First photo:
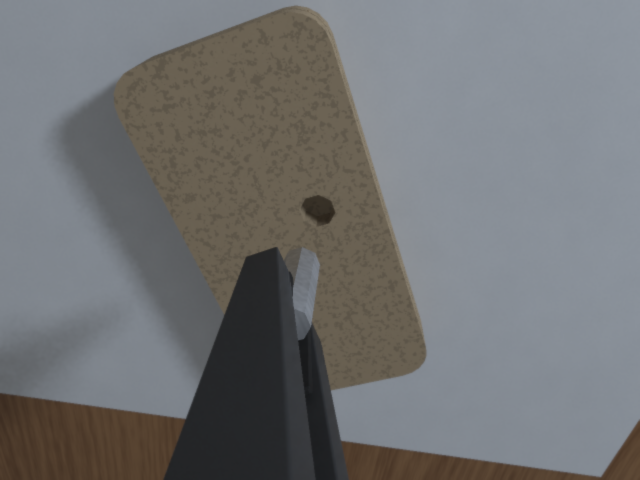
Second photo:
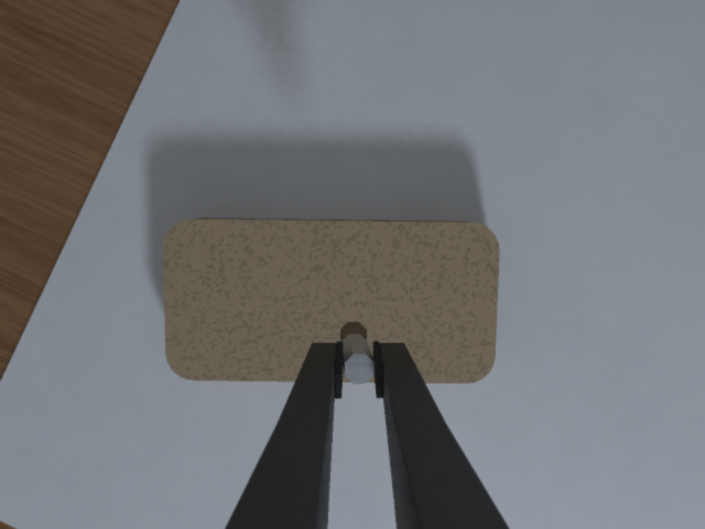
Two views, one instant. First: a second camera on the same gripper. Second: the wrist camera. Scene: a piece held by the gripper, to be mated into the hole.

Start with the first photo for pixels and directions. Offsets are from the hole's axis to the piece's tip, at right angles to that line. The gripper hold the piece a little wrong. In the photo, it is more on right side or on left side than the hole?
Left side

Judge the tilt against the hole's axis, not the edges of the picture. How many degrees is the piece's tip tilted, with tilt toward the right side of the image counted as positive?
2°

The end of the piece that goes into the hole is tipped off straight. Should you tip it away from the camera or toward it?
toward

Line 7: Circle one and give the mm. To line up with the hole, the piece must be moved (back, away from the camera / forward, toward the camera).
Forward, toward the camera, 0.9 mm

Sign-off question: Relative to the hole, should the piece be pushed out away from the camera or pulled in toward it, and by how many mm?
In toward the camera, 0.9 mm

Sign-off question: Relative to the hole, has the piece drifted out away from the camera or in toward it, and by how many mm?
Out away from the camera, 0.9 mm
